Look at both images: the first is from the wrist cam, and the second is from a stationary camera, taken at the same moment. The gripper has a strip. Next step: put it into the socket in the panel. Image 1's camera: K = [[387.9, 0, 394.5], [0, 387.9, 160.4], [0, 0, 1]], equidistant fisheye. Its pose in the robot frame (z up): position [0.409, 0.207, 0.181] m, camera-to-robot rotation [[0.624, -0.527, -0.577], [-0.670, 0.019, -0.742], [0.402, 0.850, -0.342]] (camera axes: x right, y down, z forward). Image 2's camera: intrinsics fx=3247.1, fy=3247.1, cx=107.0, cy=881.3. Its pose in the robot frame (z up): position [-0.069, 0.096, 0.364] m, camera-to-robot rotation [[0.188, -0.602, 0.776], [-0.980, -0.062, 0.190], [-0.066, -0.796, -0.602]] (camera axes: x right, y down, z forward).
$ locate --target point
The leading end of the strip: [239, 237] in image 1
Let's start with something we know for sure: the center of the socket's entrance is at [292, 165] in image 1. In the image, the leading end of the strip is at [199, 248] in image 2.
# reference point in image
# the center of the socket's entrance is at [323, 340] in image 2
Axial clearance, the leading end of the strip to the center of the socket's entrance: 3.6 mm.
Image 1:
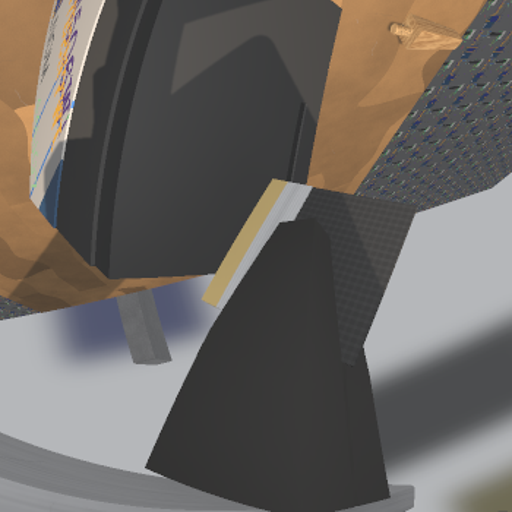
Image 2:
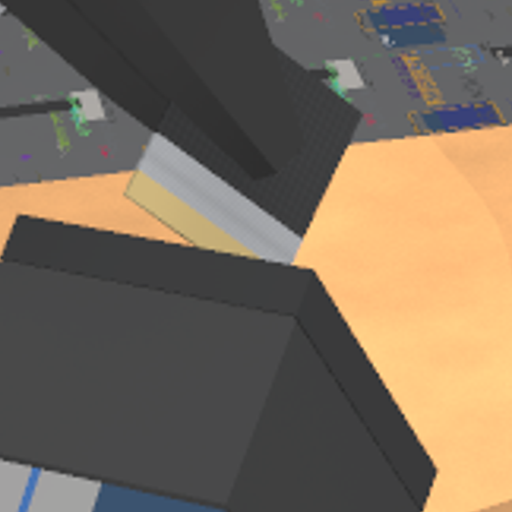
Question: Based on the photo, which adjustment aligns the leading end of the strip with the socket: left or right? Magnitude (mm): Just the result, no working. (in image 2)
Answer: 21.1 mm right
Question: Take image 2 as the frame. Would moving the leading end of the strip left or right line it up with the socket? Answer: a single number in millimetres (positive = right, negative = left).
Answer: 21.1
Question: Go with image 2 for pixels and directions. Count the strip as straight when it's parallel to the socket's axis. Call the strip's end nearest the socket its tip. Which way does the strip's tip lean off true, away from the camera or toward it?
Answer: Away
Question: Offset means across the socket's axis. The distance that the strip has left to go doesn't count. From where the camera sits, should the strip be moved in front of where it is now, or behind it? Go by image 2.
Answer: behind
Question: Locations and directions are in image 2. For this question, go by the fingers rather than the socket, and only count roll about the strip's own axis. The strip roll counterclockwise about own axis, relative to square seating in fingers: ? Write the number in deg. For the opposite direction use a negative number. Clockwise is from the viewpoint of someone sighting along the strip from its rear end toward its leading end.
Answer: 0
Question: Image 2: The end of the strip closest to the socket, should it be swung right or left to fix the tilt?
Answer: It should be swung right.
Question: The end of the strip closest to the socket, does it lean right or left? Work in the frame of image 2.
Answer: It leans left.
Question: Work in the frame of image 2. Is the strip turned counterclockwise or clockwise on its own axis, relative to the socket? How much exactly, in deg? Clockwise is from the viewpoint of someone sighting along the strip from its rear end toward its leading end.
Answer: 34° clockwise
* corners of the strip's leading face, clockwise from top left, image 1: [272, 179], [274, 182], [204, 300], [201, 298]
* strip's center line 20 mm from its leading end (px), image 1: [326, 264]
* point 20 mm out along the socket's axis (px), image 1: [366, 177]
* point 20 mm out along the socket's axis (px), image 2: [369, 216]
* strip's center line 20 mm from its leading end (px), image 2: [258, 126]
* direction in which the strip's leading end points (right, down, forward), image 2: [-0.42, 0.89, -0.14]
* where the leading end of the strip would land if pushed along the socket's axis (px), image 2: [191, 270]
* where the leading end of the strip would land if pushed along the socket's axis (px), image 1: [227, 232]
